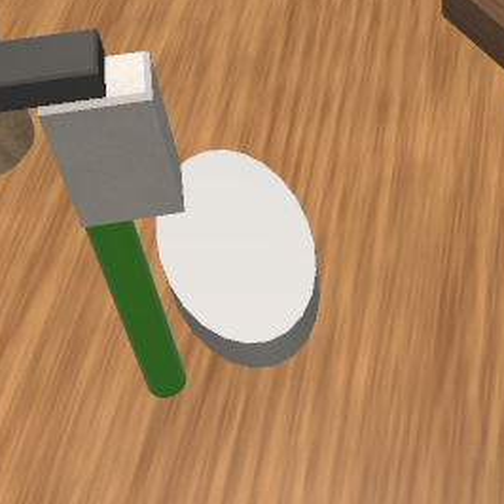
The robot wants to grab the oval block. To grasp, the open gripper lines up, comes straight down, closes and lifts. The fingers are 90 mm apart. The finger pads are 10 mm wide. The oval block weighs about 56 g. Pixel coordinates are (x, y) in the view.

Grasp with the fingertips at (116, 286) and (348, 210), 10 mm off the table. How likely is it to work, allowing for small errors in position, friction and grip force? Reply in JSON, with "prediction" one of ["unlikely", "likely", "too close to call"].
{"prediction": "likely"}
